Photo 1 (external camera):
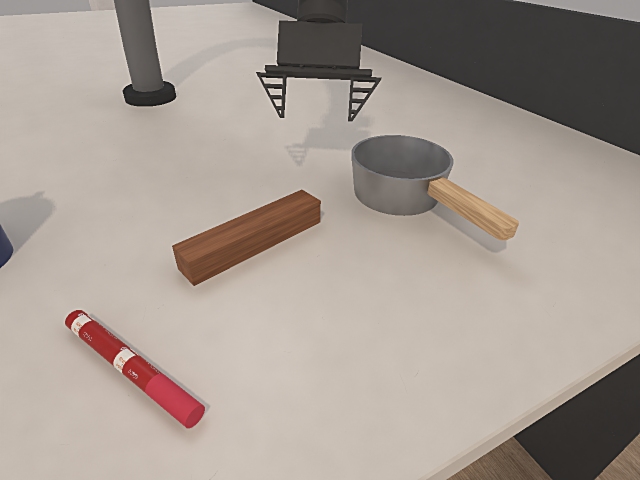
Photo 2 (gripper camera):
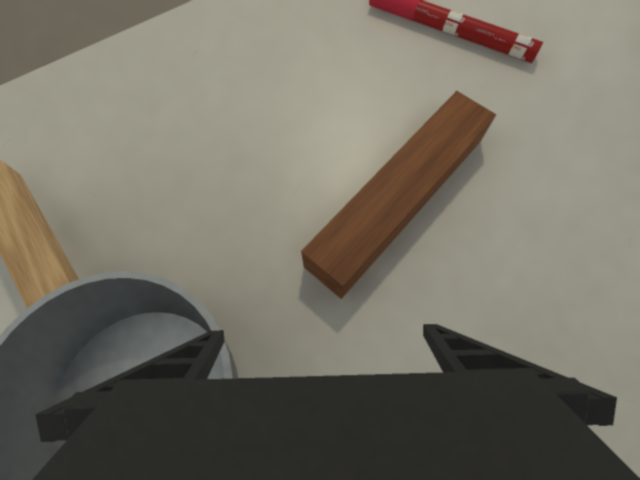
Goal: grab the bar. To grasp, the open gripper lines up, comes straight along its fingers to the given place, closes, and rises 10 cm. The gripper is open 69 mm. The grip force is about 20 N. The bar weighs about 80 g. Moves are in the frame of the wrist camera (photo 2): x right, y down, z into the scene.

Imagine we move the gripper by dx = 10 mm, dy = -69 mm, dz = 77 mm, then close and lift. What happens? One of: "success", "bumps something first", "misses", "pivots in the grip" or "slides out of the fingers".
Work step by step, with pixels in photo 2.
Open fingertips: (276, 175) and (403, 171)
Their height above the table: 50 mm
Way in: clear.
Between the pads: nothing. They close 25 mm short of it.
Answer: misses
